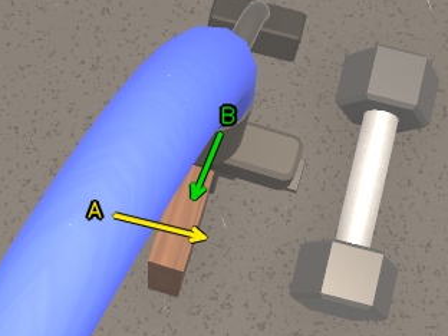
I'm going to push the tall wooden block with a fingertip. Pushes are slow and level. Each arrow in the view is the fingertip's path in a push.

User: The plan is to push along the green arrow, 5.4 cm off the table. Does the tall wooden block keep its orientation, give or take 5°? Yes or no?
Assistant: Yes
